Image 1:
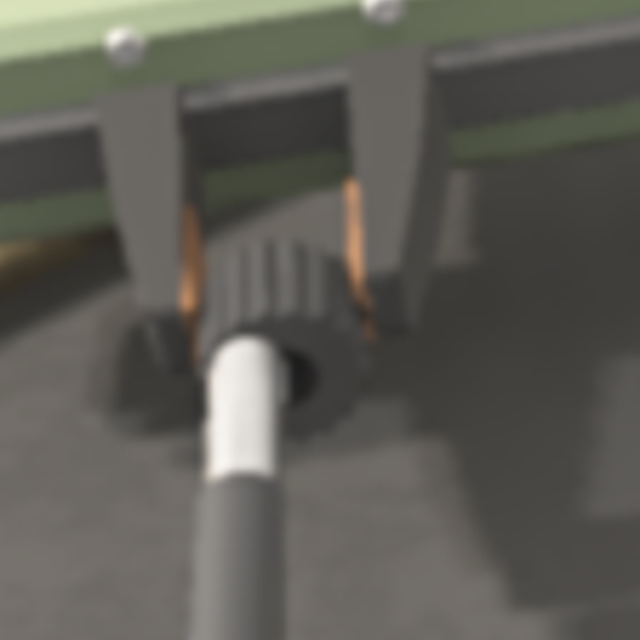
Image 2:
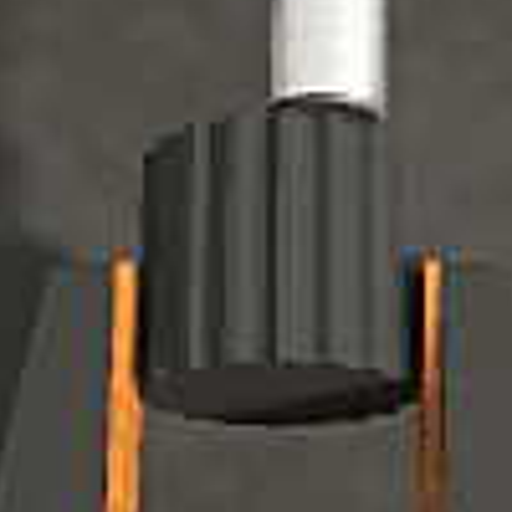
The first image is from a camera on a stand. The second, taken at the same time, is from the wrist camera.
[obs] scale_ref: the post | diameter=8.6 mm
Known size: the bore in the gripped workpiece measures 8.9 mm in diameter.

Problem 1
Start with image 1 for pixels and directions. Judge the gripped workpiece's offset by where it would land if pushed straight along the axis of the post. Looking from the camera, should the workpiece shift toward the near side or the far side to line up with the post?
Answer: Near side
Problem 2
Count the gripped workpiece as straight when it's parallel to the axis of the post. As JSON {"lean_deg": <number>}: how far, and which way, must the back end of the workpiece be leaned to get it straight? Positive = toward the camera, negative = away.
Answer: {"lean_deg": -3}
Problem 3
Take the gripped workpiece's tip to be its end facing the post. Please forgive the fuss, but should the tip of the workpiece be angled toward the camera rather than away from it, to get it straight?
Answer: Yes
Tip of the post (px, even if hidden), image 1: [249, 367]
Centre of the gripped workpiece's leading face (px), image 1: [284, 378]
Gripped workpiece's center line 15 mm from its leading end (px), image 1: [282, 314]
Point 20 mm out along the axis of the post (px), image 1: [252, 290]
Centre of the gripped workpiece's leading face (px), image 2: [280, 165]
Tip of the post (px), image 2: [328, 119]
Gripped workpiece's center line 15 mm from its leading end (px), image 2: [279, 361]
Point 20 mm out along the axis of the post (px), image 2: [324, 392]
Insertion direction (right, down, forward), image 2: [0.02, -0.96, 0.29]
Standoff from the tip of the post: 0.0024 m
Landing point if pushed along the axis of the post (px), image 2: [281, 135]
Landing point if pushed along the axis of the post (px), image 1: [283, 387]
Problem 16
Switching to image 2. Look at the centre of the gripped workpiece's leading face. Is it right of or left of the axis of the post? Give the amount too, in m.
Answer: Left, 0.0034 m
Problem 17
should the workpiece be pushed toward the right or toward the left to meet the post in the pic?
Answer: toward the right
